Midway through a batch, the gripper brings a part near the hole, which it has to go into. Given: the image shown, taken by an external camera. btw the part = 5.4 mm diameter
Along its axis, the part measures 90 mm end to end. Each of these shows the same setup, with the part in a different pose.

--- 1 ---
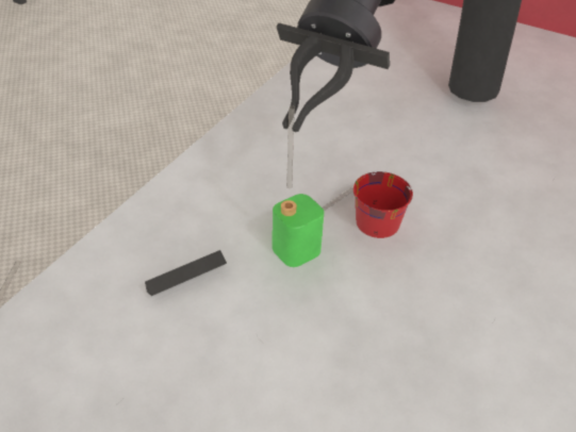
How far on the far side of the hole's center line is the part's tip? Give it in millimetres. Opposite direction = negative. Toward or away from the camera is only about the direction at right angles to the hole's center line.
0
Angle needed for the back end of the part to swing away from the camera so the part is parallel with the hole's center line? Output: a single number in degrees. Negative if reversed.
0
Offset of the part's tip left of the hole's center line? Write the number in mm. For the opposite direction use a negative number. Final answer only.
0
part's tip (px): [289, 186]
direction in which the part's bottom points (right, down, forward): [-0.03, 0.74, 0.67]

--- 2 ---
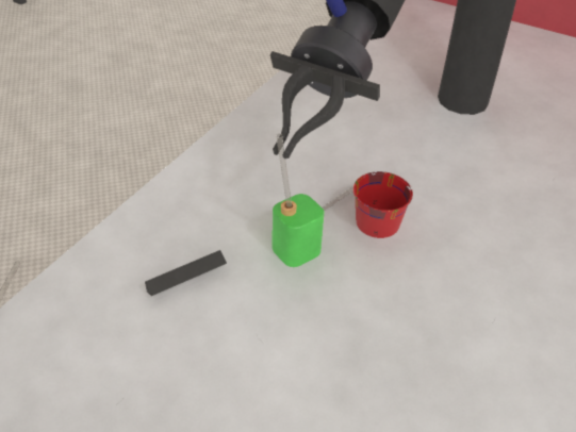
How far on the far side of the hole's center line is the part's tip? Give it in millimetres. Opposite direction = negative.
-2
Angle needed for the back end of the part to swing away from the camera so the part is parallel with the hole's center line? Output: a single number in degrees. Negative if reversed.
5
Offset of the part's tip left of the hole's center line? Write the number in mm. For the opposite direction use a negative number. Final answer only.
0
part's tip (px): [289, 205]
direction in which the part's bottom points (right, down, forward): [0.09, 0.68, 0.73]

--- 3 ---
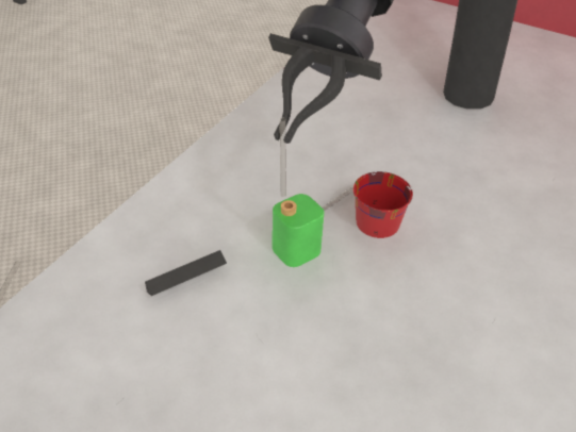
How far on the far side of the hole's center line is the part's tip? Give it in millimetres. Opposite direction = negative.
-3
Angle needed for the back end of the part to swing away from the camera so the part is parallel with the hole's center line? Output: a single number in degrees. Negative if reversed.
3
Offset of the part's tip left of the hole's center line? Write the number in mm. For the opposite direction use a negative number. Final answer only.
5
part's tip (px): [283, 194]
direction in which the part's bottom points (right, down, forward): [-0.01, 0.71, 0.71]

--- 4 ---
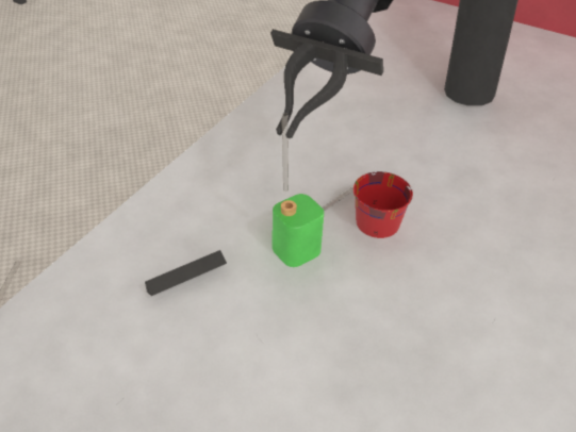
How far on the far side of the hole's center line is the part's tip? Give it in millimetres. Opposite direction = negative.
1
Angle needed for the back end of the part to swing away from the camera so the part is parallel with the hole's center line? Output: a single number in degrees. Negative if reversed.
3
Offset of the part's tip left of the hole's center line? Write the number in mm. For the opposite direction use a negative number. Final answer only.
3
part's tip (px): [285, 189]
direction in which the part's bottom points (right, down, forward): [0.00, 0.70, 0.71]

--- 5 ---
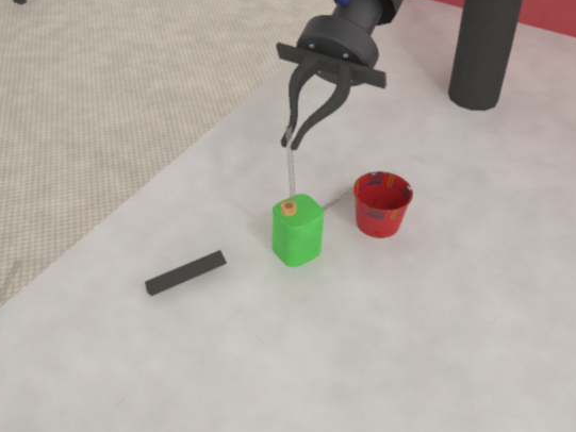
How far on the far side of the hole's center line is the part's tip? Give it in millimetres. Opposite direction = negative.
1
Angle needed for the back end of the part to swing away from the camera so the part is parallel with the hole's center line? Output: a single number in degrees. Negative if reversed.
2
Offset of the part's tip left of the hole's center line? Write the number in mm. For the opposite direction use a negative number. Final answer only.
-4
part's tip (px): [293, 201]
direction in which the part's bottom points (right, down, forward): [0.04, 0.72, 0.69]

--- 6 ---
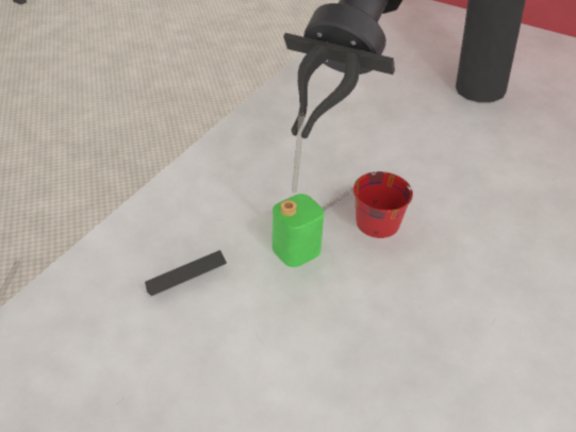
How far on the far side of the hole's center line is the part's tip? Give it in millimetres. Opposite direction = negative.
10
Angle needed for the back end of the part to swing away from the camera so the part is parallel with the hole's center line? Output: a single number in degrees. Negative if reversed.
0
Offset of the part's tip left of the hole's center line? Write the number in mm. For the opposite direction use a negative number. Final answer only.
-5
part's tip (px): [294, 191]
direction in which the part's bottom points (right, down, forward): [-0.08, 0.73, 0.67]

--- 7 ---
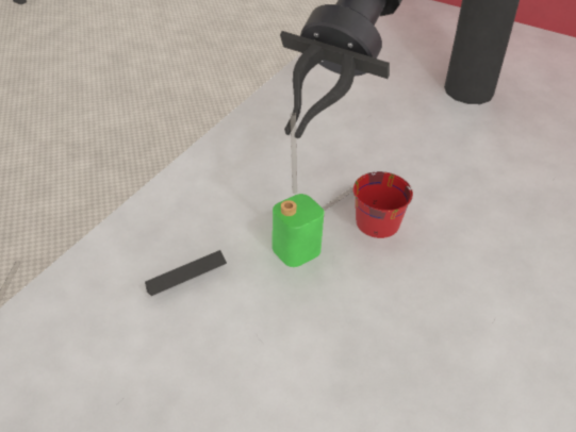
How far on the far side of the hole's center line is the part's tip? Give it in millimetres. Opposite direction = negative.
10
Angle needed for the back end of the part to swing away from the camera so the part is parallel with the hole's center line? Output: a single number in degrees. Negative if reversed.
-1
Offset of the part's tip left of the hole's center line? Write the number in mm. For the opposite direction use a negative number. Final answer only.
-5
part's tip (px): [294, 192]
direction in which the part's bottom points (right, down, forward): [0.01, 0.76, 0.65]

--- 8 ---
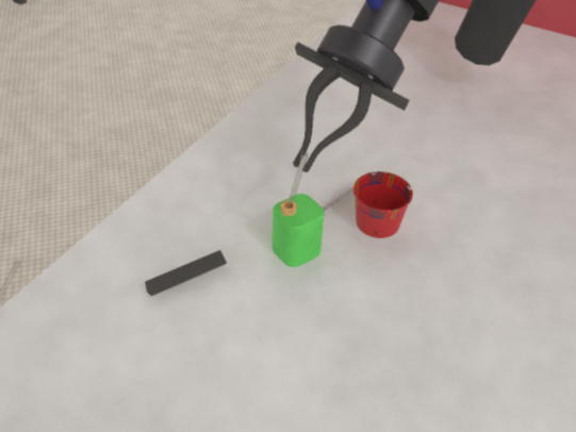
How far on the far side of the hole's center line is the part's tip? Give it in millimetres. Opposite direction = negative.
2
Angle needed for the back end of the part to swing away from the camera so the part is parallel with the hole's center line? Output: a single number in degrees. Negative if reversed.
20
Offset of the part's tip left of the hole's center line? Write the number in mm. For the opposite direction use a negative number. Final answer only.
-2
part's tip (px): [290, 202]
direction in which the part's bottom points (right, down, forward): [-0.15, 0.46, 0.88]
